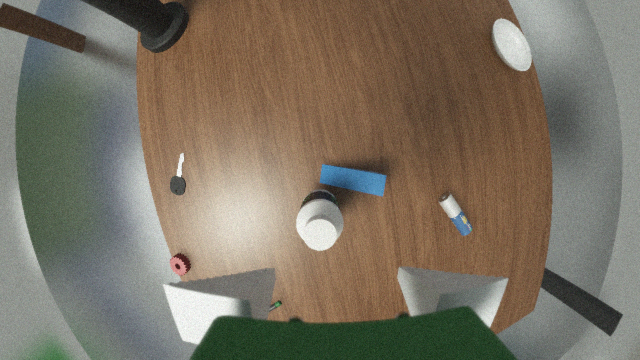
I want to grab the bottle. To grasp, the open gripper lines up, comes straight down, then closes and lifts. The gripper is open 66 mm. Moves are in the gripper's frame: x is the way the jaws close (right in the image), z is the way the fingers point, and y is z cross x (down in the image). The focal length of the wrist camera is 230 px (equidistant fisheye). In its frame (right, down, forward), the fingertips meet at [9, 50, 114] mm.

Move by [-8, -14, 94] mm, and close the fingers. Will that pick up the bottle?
No
